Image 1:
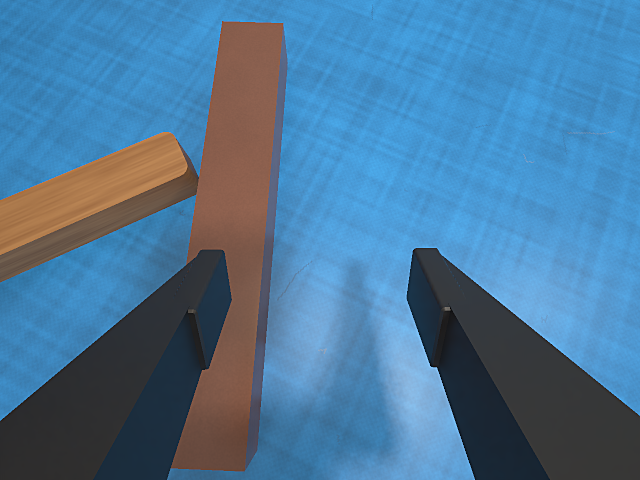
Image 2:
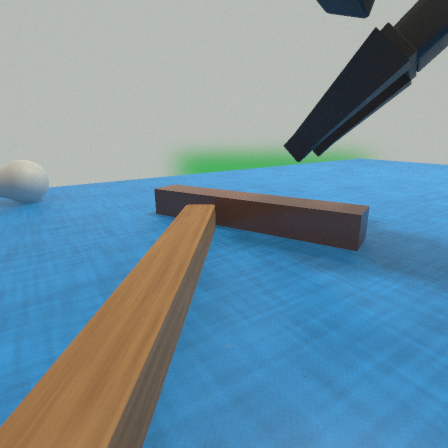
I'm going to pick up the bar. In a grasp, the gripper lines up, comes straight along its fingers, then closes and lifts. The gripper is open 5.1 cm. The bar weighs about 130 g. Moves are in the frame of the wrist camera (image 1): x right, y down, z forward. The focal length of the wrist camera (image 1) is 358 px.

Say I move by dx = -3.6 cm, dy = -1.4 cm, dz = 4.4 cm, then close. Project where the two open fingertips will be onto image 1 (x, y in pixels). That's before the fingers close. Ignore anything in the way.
(168, 230) and (293, 229)

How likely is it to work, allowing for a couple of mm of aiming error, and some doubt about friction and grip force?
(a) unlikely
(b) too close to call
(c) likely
c

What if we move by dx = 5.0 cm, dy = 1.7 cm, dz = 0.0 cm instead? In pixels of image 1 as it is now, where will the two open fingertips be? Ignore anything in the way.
(404, 336) and (584, 335)
